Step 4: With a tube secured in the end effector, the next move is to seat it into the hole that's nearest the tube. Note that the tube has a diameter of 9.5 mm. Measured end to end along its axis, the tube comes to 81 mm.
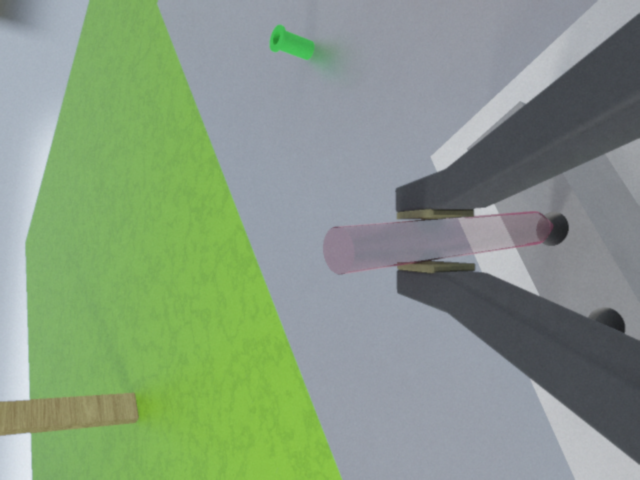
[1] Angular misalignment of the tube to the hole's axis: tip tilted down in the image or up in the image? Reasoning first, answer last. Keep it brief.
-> Tip at [549, 226]
50 mm back along its center line: [438, 238]
If it were straight, that would be at [431, 201]
The difference has a component of 35.3 px down in the image
At about 4.29 px/mm, that's 35.3 / 4.29 = 8.2 mm
Its back end leans asin(8.2 / 50) = 9° that way, so its tip points up in the image
Final answer: up
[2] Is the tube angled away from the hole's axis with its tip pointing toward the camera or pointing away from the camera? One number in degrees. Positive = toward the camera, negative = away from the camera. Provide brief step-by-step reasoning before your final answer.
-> Tip at [549, 226]
50 mm back along its center line: [438, 238]
If it were straight, that would be at [431, 201]
The difference has a component of 12.3 px toward the camera
At about 3.22 px/mm, that's 12.3 / 3.22 = 3.8 mm
Its back end leans asin(3.8 / 50) = 4° that way, so its tip points away from the camera
Final answer: -4
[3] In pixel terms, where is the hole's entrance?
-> [552, 228]
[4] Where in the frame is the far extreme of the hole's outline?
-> [536, 225]
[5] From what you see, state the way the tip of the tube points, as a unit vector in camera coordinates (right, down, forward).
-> [0.78, -0.08, 0.62]
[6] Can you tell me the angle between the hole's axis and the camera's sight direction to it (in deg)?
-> 31
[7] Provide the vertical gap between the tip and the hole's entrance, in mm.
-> 1.4
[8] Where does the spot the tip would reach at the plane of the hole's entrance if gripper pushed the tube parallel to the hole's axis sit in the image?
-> [551, 226]
